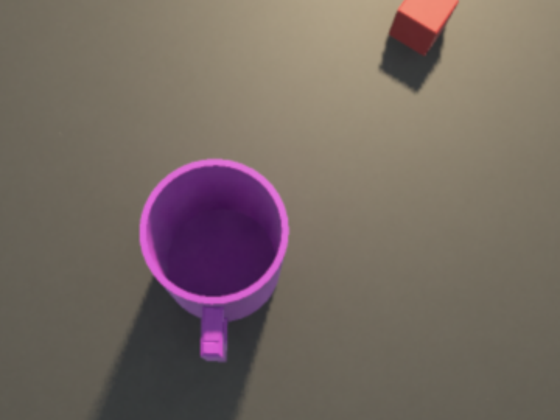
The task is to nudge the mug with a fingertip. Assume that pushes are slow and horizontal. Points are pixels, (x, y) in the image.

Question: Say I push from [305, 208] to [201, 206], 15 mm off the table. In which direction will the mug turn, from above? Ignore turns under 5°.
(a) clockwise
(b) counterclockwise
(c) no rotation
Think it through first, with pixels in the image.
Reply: In the image, it goes mostly left.
The center of mass is at [218, 259]. Projected to the push's height, it's at [220, 267].
The push's line passes above the center of mass.
Pushing left, above the center of mass, turns it counterclockwise.
Answer: b
